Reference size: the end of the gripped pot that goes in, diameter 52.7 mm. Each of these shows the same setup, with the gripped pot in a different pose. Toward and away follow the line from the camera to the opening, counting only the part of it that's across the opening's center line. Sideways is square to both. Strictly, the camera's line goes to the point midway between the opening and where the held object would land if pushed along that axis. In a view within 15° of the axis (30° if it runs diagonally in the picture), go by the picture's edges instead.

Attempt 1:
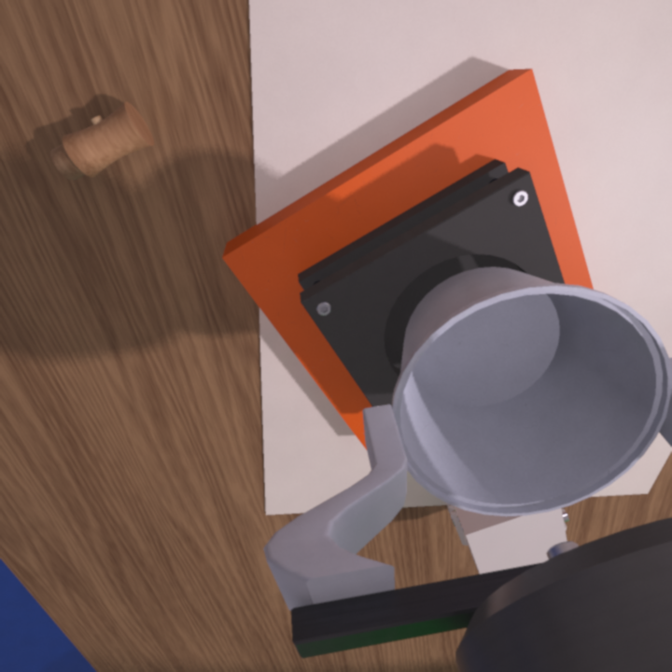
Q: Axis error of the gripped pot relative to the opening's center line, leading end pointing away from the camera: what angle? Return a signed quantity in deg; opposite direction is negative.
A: 8
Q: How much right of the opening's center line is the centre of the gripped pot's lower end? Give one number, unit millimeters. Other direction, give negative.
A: 2.8
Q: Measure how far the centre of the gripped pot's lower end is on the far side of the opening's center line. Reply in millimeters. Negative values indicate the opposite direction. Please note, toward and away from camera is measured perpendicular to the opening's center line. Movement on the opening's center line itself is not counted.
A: 3.1
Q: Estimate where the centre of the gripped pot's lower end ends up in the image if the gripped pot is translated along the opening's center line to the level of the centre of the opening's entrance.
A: [474, 332]

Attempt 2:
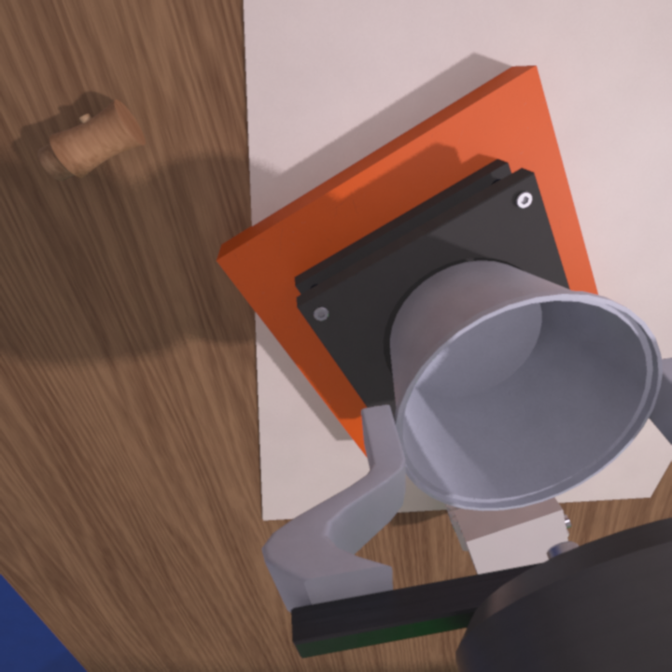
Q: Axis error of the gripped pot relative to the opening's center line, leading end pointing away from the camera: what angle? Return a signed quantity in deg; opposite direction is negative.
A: 0
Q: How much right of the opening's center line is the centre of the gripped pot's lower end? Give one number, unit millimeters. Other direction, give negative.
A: 0.9
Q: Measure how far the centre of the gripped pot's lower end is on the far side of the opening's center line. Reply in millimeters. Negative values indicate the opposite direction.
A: -1.2
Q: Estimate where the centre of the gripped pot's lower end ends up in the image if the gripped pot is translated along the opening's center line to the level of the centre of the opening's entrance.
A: [465, 332]

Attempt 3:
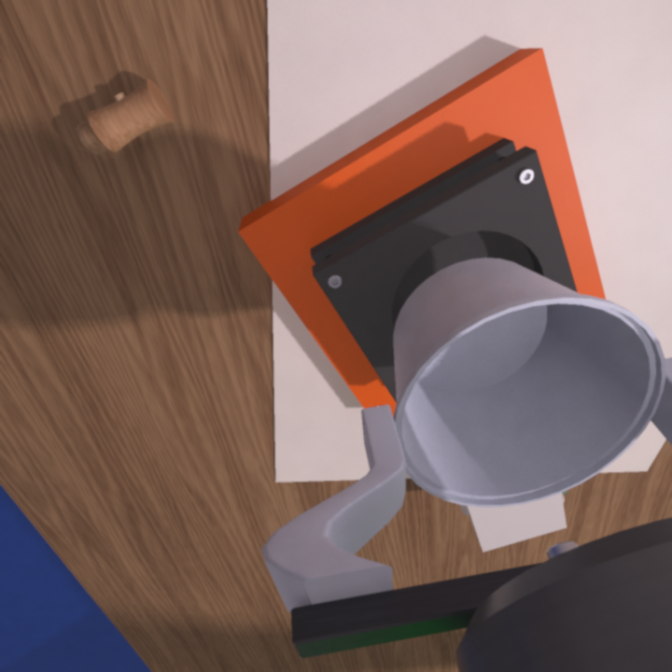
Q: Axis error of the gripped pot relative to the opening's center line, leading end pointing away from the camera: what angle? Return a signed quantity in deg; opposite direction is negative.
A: 0
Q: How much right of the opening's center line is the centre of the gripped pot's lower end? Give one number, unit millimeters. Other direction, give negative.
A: -4.2
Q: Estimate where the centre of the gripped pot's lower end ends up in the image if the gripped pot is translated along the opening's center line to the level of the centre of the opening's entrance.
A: [455, 308]

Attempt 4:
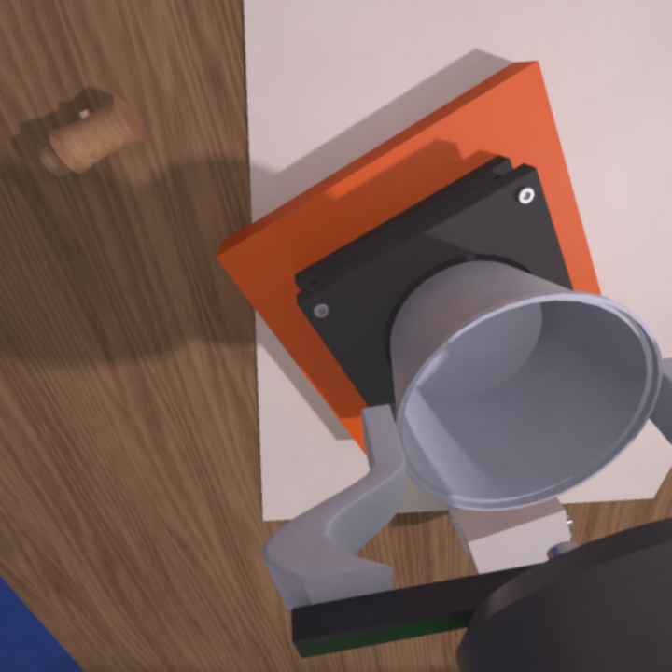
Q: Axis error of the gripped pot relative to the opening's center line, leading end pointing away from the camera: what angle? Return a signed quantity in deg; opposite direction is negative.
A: 0
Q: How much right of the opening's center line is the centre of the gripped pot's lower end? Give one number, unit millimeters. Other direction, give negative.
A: 0.0
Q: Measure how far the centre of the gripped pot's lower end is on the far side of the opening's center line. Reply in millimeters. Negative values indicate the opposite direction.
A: 0.0
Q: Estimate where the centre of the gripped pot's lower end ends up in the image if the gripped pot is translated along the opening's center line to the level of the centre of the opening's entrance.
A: [465, 333]
